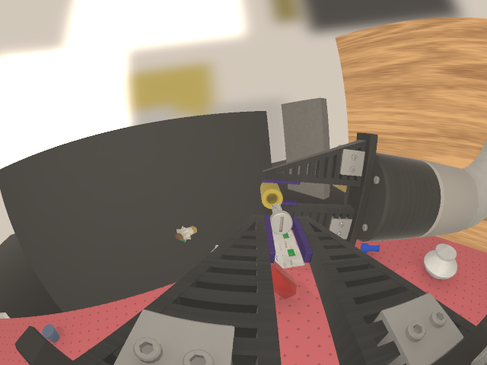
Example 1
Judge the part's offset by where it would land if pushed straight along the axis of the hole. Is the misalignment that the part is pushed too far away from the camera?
No

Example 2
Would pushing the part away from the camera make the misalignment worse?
No

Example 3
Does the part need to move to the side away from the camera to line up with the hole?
Yes

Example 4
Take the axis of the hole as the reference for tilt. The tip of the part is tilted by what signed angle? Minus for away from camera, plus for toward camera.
-7°

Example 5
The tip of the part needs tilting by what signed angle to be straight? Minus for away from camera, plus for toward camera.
+7°

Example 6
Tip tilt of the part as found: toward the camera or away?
As found, the tip is tilted 7° away from the camera.
